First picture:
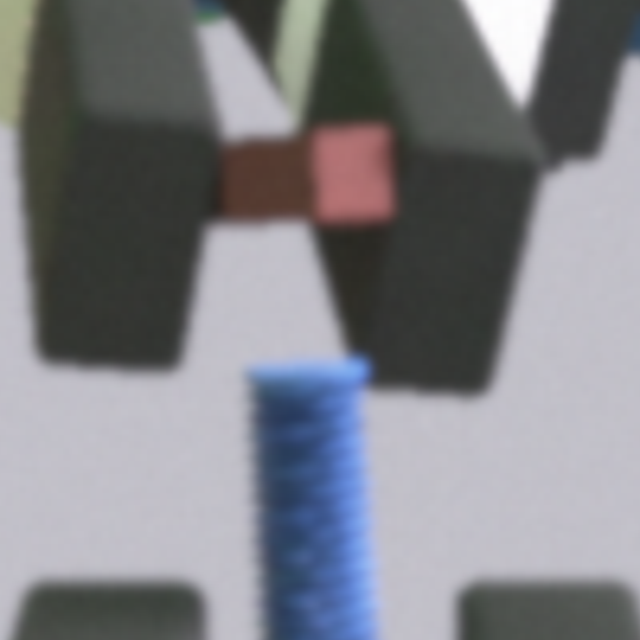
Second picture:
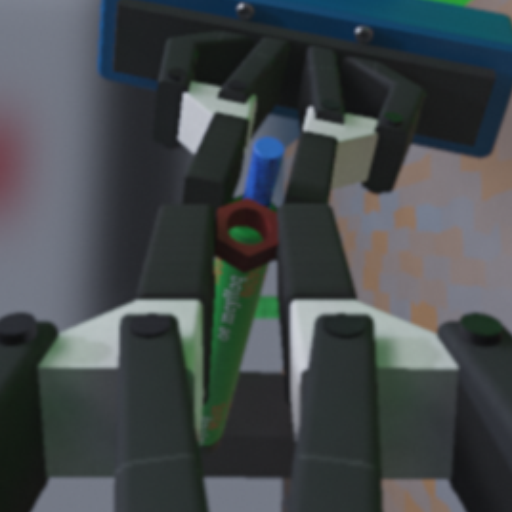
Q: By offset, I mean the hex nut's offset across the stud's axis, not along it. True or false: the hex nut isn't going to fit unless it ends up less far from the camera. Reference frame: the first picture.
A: True
